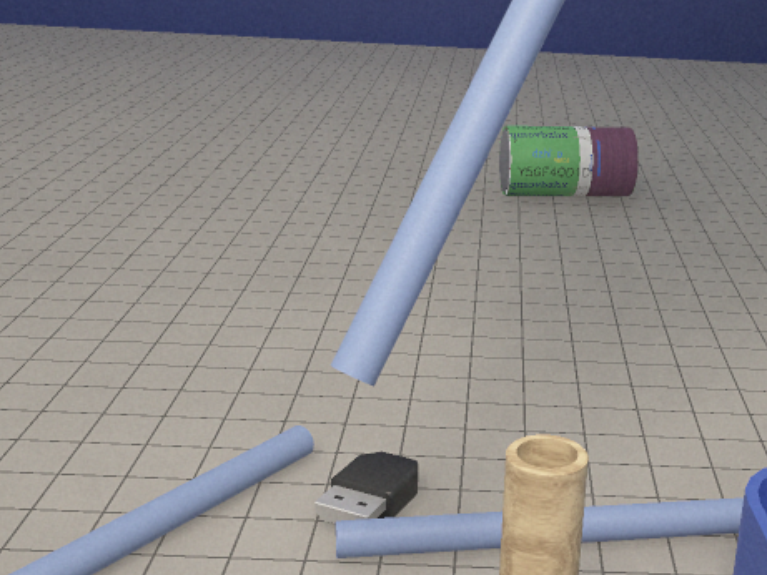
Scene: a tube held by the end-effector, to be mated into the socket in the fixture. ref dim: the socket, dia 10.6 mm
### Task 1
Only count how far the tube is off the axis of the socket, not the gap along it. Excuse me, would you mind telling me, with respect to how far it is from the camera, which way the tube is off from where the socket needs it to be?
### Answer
Too far from the camera
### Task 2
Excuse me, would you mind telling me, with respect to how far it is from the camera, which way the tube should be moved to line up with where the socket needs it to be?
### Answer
Nearer the camera
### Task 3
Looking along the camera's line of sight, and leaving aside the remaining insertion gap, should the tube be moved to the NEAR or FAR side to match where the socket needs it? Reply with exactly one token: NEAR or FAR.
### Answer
NEAR
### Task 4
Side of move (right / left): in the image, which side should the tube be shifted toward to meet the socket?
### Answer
Right
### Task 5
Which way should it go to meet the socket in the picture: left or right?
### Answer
Right
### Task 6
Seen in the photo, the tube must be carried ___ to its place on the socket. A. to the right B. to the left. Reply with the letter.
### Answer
A
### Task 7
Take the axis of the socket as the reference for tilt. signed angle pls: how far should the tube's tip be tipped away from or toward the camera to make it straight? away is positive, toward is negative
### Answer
+25°
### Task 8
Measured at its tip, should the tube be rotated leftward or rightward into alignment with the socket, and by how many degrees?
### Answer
Rightward, 24°
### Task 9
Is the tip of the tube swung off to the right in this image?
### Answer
No.
